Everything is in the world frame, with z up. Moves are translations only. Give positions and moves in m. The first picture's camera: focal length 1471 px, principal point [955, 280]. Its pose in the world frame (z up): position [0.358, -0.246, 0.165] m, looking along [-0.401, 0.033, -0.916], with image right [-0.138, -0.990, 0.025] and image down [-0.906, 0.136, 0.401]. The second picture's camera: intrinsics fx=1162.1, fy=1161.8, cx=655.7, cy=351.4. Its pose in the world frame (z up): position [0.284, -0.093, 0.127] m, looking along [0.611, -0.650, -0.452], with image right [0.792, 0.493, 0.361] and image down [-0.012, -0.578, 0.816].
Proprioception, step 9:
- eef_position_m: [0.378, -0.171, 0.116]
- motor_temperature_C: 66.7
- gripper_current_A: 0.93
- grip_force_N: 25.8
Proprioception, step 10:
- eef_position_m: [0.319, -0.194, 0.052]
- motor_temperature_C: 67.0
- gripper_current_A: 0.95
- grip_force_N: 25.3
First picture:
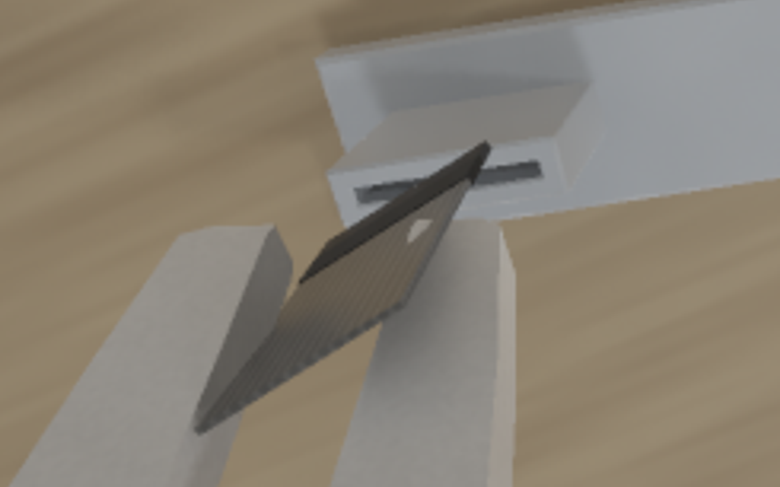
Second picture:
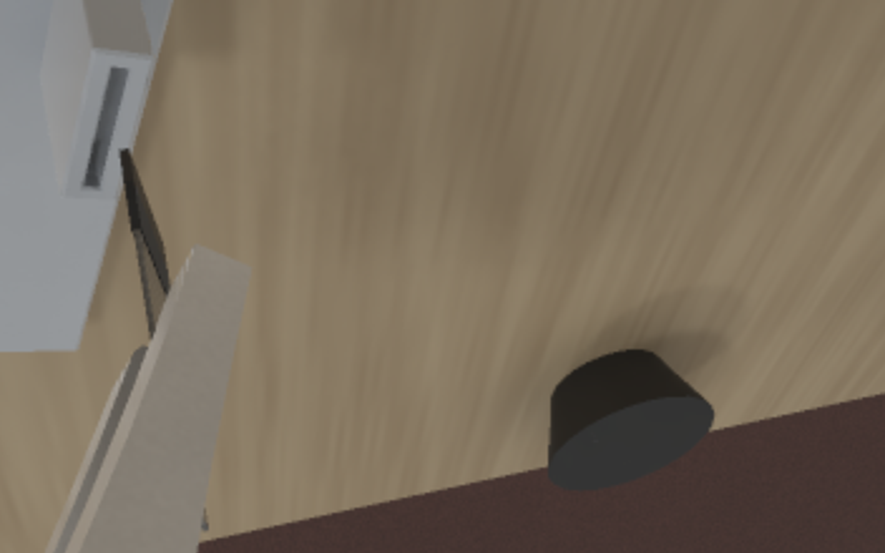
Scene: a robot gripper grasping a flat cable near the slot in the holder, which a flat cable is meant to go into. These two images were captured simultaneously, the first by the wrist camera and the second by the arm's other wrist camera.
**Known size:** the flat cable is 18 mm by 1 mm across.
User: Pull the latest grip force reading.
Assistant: 25.3 N
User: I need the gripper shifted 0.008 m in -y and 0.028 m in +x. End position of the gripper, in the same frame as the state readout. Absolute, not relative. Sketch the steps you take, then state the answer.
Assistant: Now at [0.319, -0.194, 0.052]
Move by [0.028, -0.008, 0.000]
x: 0.319 + 0.028 = 0.347
y: -0.194 - 0.008 = -0.202
z: 0.052 + 0.000 = 0.052
So: [0.347, -0.202, 0.052]
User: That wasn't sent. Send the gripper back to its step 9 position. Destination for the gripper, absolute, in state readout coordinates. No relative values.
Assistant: [0.378, -0.171, 0.116]
